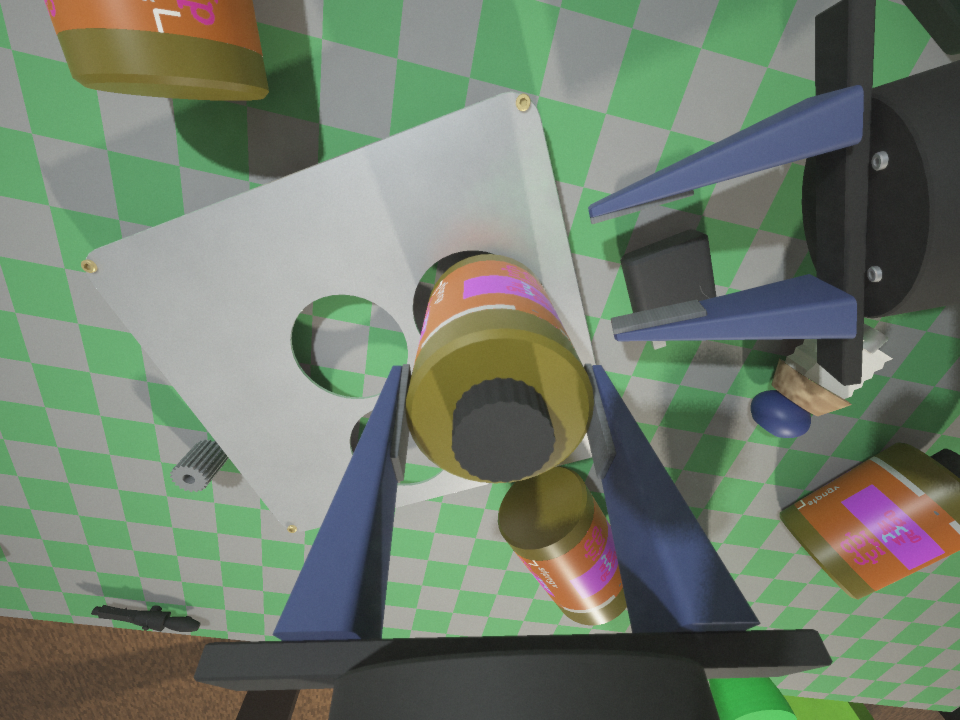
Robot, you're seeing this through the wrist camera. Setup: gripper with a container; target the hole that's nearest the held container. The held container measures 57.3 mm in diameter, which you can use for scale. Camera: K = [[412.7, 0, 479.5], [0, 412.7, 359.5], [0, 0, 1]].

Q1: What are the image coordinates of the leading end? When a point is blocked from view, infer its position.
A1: (488, 312)
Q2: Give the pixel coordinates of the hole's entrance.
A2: (473, 311)
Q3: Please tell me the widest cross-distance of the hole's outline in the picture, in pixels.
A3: 121 px
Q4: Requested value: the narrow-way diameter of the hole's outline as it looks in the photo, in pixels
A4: 113 px
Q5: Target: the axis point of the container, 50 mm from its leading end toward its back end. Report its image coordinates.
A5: (494, 363)
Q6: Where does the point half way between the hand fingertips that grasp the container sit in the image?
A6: (496, 377)
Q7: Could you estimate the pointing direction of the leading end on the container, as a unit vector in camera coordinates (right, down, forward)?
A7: [-0.03, -0.48, 0.88]
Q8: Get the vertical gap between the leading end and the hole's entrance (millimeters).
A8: 2.5 mm
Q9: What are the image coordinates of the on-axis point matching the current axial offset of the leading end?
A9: (473, 313)
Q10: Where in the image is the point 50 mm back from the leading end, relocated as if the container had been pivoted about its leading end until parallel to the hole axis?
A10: (492, 360)
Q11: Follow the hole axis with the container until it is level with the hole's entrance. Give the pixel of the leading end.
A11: (487, 311)
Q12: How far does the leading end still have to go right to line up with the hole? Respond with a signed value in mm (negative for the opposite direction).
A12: -7.1
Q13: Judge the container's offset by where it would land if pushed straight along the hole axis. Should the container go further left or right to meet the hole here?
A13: left
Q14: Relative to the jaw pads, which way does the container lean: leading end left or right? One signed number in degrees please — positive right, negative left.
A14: 0
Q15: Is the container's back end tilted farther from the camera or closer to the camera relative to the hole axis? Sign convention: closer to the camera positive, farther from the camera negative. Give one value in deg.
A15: -1
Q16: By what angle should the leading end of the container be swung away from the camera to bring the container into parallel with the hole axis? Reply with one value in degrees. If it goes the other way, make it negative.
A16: +1
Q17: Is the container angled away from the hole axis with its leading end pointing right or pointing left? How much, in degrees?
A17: left, 1 deg
